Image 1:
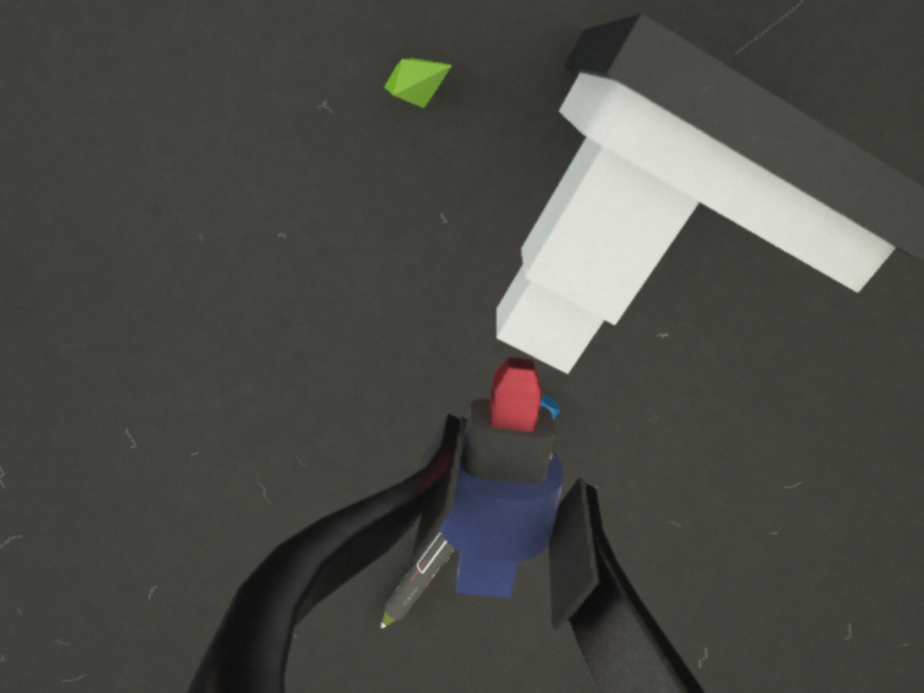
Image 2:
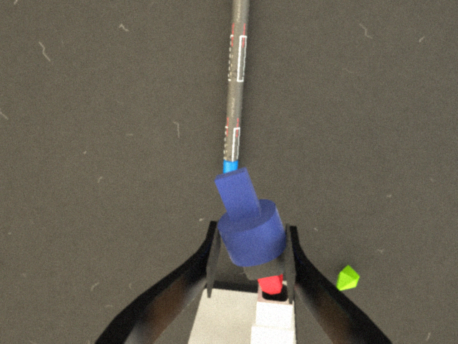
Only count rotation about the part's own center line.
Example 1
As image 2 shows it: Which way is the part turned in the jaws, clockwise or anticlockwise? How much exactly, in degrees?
5° clockwise
